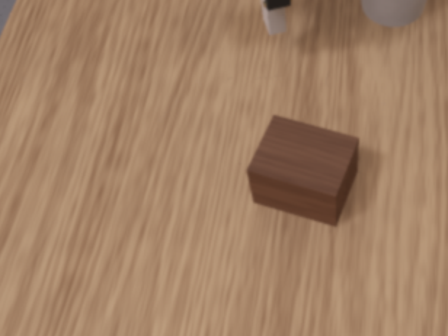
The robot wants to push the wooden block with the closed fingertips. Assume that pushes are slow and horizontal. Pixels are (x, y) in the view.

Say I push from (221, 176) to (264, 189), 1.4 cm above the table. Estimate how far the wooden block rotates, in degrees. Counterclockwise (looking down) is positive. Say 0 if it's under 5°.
20
